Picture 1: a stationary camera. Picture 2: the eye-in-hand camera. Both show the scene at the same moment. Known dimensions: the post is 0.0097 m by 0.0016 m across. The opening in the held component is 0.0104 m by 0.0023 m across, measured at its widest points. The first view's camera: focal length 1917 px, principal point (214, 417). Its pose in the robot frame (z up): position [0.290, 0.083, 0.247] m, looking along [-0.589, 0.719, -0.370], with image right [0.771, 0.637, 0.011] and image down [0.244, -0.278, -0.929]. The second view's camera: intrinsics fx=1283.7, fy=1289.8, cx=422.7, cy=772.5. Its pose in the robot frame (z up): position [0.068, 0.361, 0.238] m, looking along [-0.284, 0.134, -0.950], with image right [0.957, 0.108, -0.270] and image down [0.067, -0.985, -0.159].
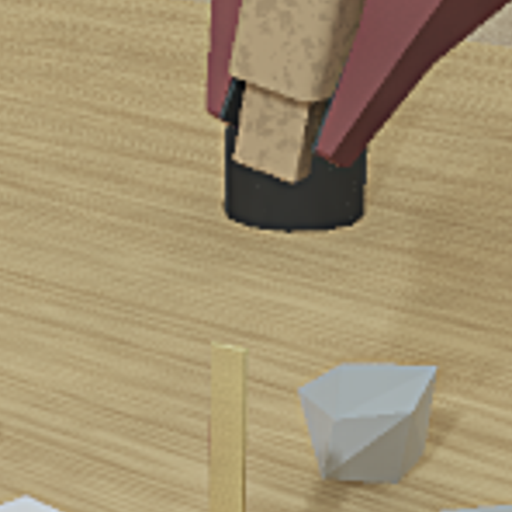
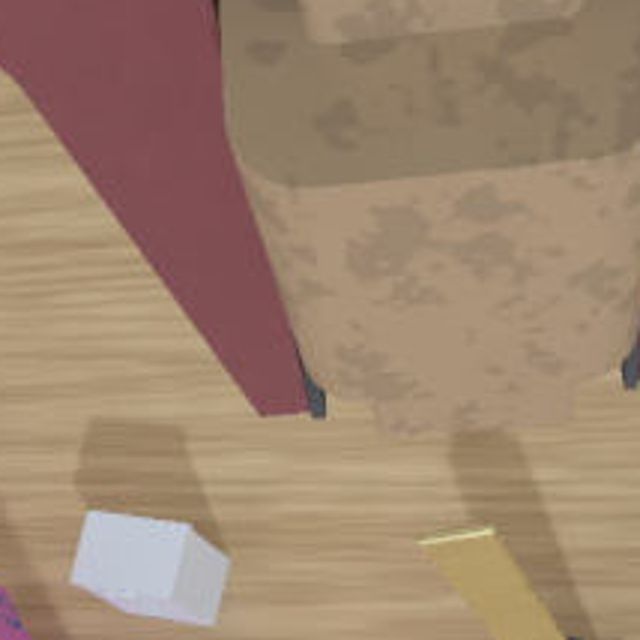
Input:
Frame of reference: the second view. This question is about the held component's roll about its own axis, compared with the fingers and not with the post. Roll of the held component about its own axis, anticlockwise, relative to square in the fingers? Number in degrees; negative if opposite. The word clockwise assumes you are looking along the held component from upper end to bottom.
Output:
0.0
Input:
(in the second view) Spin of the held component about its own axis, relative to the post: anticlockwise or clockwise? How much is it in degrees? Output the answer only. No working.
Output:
0.0°
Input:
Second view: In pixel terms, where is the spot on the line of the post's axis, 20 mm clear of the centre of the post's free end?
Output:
(405, 466)
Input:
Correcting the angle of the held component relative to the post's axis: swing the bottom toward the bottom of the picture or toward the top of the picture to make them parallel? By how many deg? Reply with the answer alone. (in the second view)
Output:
0.9° up
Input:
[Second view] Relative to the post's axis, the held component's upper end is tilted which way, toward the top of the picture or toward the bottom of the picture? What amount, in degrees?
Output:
0.9° up
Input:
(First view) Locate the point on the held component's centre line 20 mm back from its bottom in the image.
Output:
(289, 80)
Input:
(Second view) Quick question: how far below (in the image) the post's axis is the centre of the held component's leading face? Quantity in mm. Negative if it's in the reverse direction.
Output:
+5
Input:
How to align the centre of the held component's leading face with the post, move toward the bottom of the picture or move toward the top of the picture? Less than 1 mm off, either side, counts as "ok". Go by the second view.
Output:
Up
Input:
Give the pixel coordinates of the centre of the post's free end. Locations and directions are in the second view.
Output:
(453, 532)
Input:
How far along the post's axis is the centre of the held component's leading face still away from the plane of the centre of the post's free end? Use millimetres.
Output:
45 mm
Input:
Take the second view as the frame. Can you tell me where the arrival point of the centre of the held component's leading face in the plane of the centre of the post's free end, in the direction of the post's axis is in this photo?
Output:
(564, 563)
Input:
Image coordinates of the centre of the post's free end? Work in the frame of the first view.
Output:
(229, 345)
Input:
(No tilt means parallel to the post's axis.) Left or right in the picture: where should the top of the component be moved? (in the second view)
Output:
Left
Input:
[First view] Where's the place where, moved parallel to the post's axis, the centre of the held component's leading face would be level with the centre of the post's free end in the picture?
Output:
(266, 362)
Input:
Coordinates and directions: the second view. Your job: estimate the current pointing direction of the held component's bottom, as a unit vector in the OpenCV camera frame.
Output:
[0.07, 0.18, 0.98]
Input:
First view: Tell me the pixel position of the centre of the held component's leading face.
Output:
(270, 168)
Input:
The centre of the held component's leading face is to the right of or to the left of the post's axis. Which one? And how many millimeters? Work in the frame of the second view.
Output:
13 mm right
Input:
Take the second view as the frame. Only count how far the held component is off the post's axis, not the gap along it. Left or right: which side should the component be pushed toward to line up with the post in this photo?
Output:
left
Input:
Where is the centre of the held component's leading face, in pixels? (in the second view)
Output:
(472, 388)
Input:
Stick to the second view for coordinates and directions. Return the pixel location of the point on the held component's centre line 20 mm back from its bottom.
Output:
(461, 243)
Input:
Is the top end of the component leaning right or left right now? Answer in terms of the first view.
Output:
Right
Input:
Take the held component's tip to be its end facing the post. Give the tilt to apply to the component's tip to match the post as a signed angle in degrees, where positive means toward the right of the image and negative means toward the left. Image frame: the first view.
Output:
+10.2°
